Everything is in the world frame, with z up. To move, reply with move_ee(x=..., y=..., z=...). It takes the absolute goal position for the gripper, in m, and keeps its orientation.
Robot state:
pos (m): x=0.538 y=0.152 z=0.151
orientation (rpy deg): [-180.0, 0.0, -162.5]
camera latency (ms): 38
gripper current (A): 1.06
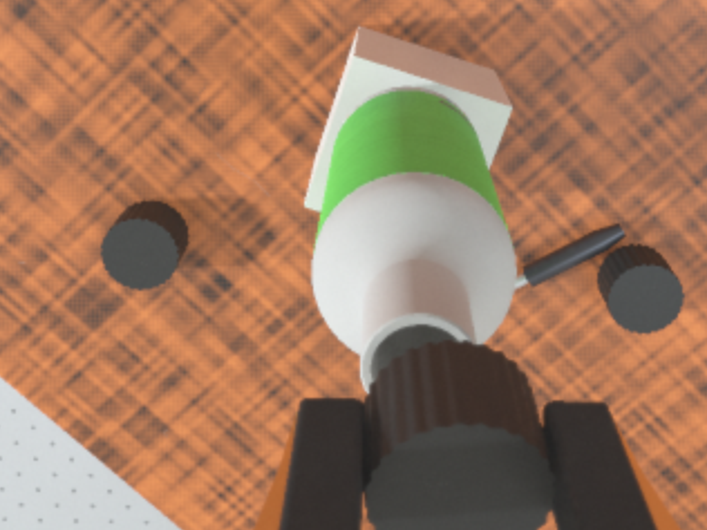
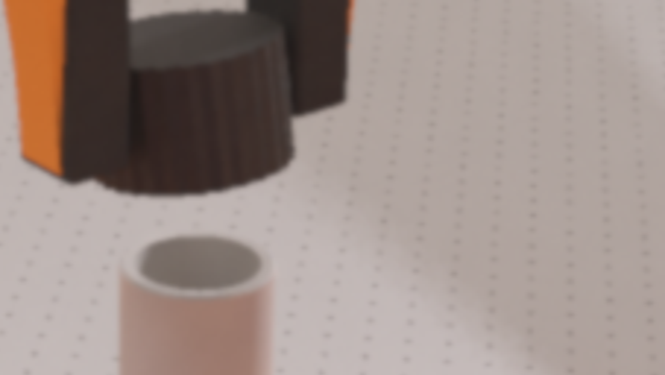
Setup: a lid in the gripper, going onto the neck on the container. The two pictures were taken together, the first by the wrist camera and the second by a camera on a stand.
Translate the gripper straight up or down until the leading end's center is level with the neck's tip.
move_ee(x=0.538, y=0.152, z=0.137)
